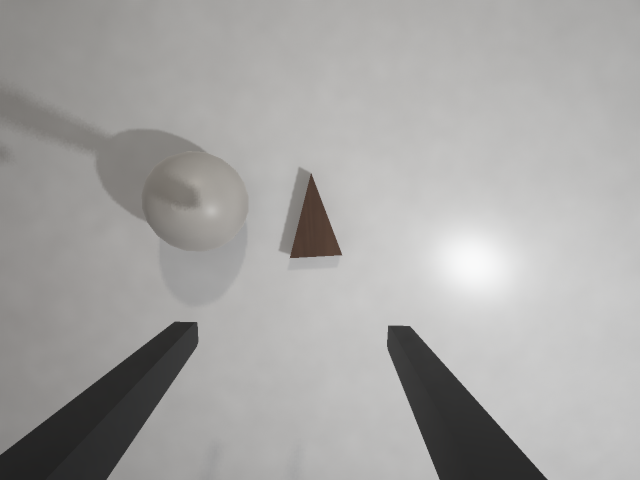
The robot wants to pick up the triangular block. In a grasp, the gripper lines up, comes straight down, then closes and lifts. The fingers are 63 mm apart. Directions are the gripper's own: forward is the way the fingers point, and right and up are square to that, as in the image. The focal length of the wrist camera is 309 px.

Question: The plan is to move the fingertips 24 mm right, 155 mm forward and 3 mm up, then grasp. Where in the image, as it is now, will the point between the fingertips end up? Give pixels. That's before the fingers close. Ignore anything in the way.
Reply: [336, 241]

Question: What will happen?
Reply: A finger hits the triangular block on the way in.

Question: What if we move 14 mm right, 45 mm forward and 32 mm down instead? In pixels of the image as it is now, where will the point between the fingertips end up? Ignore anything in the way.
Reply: [328, 349]

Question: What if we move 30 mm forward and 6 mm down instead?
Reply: [297, 312]

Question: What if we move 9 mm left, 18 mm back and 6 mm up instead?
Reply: [257, 344]

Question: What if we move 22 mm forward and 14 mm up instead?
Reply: [297, 273]
